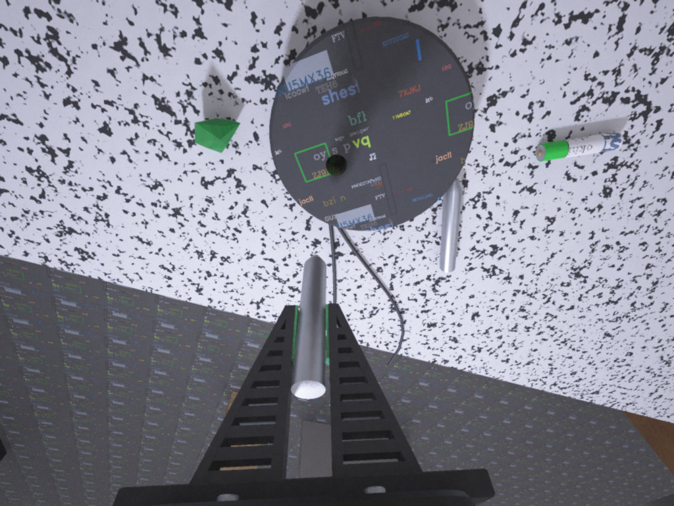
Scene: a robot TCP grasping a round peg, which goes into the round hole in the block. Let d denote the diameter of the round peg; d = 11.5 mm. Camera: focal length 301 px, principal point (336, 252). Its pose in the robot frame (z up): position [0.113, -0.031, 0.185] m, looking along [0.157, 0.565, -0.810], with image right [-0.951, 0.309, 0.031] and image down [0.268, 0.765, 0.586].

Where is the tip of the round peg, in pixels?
(315, 258)

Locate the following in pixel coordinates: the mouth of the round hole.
(336, 165)

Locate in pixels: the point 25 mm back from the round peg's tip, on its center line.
(313, 290)

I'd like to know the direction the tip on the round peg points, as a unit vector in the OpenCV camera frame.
[-0.02, -0.59, 0.81]

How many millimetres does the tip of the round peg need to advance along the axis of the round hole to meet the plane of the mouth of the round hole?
32.2 mm

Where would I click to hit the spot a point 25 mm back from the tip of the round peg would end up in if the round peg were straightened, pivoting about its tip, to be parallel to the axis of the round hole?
(314, 290)

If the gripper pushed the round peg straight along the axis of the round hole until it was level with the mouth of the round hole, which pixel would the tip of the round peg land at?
(317, 226)

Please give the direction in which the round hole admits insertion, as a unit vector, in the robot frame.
[0.00, 0.00, -1.00]

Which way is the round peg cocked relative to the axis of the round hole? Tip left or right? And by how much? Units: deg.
0.5 deg right

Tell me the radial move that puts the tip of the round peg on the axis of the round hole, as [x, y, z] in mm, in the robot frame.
[-23.2, -32.8, 0.0]

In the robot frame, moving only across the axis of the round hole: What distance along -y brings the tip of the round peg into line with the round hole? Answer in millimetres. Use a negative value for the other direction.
32.8

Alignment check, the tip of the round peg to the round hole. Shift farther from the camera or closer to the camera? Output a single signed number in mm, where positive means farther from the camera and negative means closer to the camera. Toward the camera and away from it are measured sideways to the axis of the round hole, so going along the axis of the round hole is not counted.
-38.6

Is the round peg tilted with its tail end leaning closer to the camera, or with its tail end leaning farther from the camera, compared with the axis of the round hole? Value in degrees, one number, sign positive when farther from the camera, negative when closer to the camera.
0.4
